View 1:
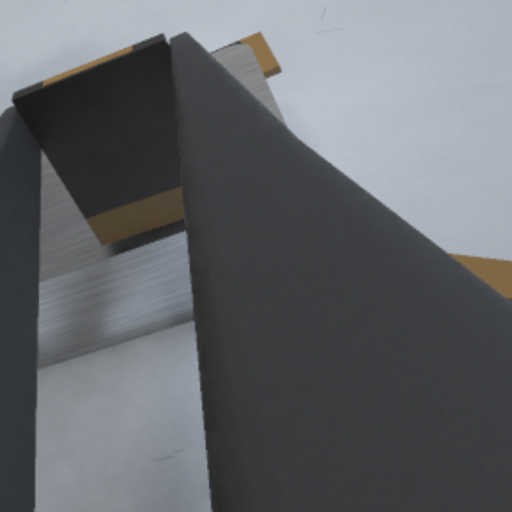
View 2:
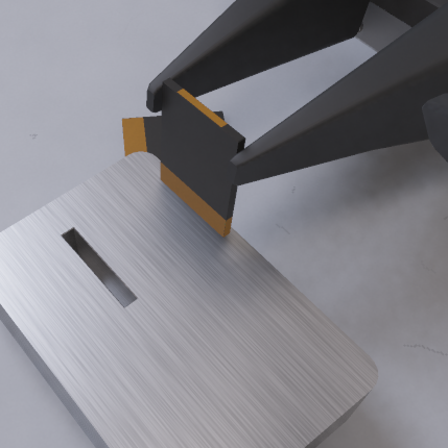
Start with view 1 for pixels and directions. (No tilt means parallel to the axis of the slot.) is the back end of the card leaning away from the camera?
no
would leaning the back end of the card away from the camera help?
yes
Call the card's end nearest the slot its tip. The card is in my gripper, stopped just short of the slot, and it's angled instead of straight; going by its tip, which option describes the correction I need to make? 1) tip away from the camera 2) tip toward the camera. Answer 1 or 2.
2
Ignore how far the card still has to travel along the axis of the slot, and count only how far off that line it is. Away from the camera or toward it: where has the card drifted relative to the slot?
Toward it
